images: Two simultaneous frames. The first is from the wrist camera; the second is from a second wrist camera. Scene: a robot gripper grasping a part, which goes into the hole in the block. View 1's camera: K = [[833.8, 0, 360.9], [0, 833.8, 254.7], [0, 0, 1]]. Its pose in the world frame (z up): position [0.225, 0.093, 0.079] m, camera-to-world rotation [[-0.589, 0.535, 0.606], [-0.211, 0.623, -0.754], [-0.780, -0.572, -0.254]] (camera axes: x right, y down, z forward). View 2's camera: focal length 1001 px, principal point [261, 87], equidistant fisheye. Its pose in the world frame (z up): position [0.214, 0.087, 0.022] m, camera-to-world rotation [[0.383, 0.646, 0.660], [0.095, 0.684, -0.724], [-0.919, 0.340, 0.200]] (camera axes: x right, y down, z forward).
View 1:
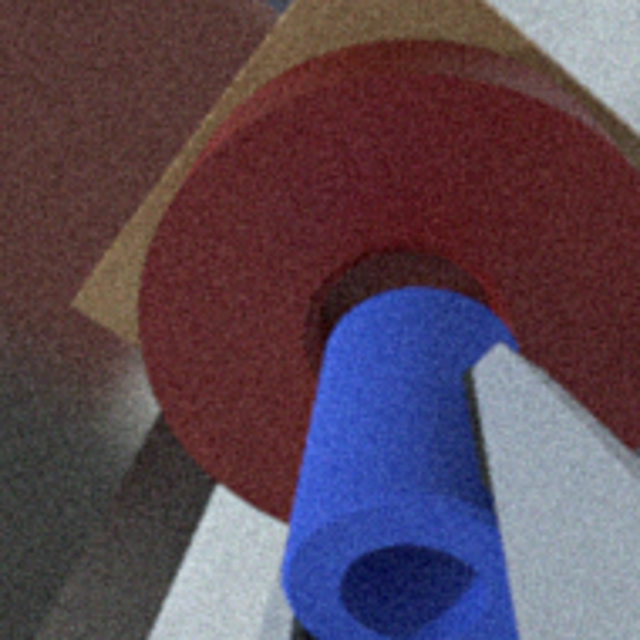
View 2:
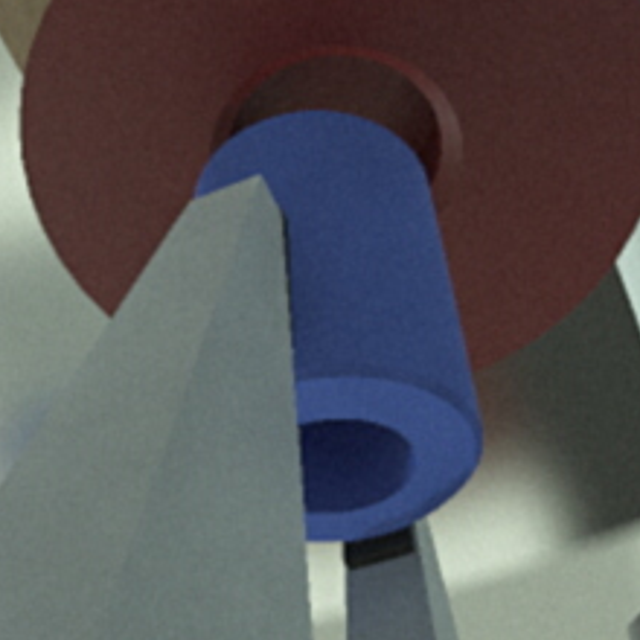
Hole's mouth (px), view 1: [407, 339]
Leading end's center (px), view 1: [421, 370]
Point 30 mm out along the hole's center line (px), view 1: [415, 494]
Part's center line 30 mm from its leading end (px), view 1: [412, 589]
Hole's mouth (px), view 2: [336, 161]
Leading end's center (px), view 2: [312, 208]
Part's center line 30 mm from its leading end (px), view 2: [332, 462]
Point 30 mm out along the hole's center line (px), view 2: [349, 344]
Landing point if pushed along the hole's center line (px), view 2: [309, 137]
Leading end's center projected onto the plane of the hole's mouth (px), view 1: [417, 312]
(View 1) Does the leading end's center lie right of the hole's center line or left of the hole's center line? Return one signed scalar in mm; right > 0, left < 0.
2
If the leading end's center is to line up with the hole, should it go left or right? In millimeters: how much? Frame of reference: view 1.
Left, 2 mm
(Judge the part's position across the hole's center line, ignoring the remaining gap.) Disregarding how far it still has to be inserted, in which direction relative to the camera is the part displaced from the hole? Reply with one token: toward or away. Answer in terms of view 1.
toward
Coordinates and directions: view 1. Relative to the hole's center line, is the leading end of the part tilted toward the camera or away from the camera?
Toward
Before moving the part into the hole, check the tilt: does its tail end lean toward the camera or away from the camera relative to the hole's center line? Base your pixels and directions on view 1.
Away
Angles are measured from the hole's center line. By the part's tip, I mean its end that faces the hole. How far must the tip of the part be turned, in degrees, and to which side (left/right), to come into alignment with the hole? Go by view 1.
4.3 degrees, left
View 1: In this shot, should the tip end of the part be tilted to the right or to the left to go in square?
It should be tilted to the left.
